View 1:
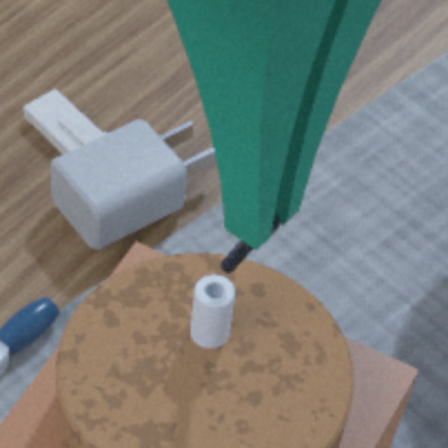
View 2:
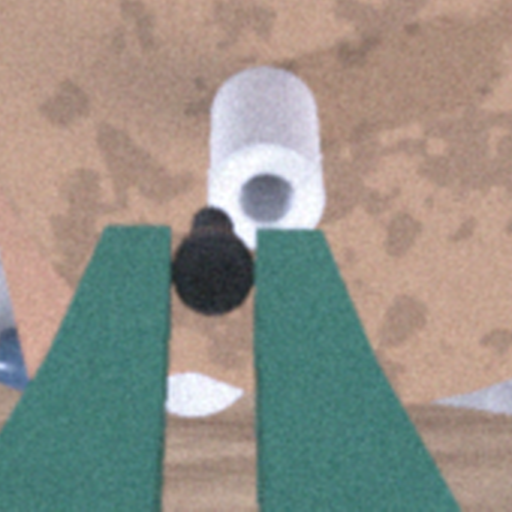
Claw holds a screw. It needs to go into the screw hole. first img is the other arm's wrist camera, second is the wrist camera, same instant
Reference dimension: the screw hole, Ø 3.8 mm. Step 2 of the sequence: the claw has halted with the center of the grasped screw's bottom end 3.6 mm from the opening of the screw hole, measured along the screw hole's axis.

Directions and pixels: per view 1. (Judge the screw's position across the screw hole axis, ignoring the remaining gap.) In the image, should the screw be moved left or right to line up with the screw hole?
Left
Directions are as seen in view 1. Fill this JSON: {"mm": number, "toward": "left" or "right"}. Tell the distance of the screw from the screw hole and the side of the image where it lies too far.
{"mm": 2, "toward": "right"}
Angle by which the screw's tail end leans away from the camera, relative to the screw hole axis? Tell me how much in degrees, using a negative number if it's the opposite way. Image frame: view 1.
-12
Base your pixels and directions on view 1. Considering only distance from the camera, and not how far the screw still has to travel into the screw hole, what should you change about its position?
Move it closer to the camera
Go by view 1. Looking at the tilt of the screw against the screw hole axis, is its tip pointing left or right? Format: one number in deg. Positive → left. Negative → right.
17
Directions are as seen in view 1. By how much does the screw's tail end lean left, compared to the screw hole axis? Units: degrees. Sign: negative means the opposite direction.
-17
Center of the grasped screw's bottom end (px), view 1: (227, 266)
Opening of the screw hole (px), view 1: (215, 289)
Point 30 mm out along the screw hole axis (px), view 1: (228, 185)
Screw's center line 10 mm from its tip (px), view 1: (245, 245)
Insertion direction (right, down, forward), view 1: [0.01, 0.53, 0.85]
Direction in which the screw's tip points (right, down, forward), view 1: [-0.24, 0.29, 0.93]
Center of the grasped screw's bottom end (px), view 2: (212, 227)
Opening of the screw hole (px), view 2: (266, 200)
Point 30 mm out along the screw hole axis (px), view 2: (271, 462)
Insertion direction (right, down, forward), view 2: [0.04, -0.24, 0.97]
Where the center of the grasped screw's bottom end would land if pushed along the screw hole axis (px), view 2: (213, 202)
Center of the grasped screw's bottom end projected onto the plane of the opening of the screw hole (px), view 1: (225, 278)
